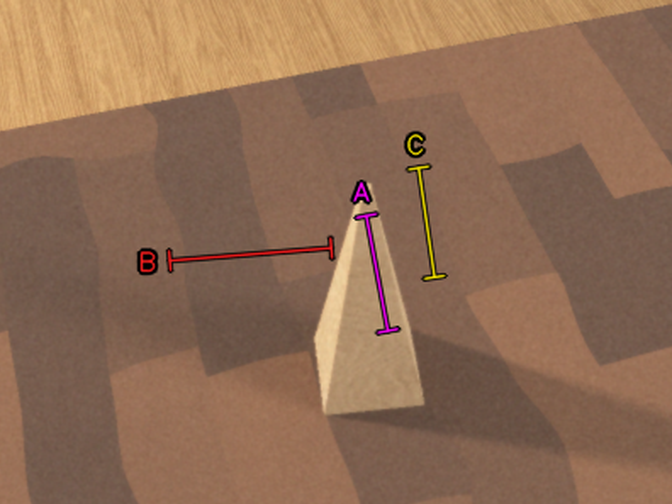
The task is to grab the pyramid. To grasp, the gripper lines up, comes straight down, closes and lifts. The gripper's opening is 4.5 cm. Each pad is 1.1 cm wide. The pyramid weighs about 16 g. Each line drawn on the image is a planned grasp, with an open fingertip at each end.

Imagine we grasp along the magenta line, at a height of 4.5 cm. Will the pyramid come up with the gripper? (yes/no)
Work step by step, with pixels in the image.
Open fingertips: (366, 215) and (387, 330)
Way in: clear.
The fingers overlap it by 3.3 cm from their tips.
Width at the pads: 1.3 cm
Once gripped, the pads press on it about 10° from head-on.
Weight: about 16 g
Center of mass: (367, 327), 0.2 cm horizontally from the middle of where it's gripped
The pads can hold that.
Answer: yes
